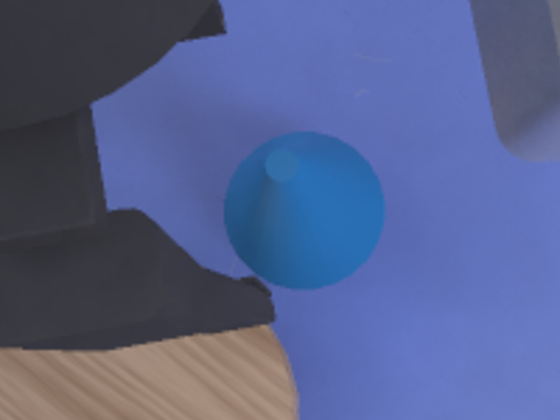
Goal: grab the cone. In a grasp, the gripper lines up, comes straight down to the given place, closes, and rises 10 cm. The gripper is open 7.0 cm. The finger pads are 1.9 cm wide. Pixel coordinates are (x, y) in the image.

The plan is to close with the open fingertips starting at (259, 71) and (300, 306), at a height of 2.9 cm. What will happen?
It's held firmly, and lifts cleanly.
